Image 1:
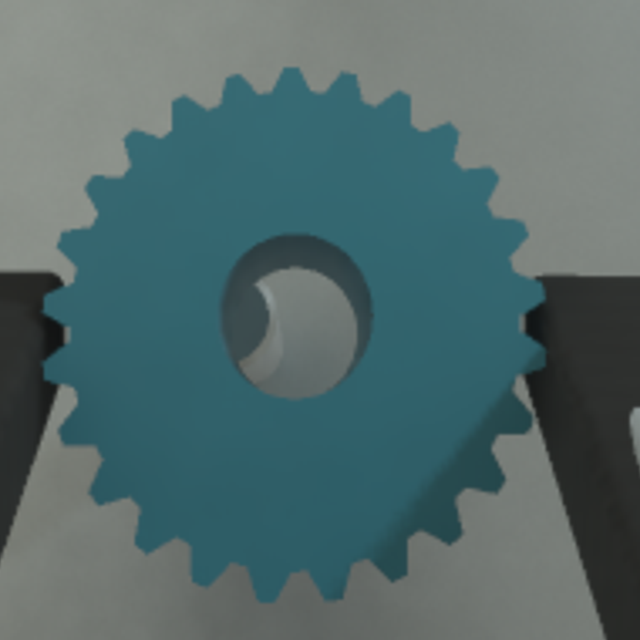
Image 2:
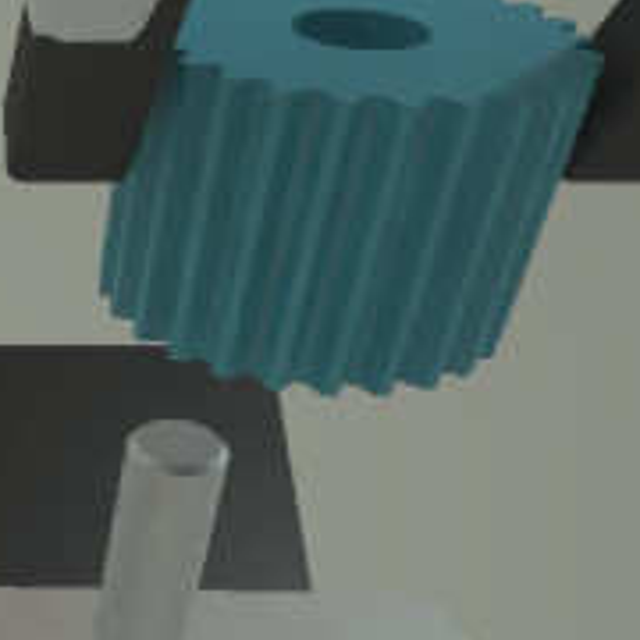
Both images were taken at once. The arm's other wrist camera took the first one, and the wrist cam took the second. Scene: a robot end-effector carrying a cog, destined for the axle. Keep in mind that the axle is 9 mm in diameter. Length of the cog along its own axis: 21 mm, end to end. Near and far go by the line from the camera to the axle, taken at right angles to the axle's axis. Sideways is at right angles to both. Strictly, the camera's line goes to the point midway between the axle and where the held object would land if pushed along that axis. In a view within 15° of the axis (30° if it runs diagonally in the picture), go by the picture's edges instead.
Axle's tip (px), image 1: [227, 317]
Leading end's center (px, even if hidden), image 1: [294, 333]
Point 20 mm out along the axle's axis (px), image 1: [214, 300]
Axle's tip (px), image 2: [178, 442]
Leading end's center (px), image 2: [292, 296]
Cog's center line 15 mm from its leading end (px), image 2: [338, 115]
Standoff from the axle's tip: 16 mm
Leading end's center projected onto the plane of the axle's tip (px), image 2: [252, 455]
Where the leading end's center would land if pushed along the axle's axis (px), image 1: [294, 343]

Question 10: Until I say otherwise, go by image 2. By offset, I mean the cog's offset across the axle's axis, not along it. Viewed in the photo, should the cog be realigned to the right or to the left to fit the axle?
Left

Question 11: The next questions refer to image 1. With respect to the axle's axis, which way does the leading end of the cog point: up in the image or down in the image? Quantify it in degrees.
0°
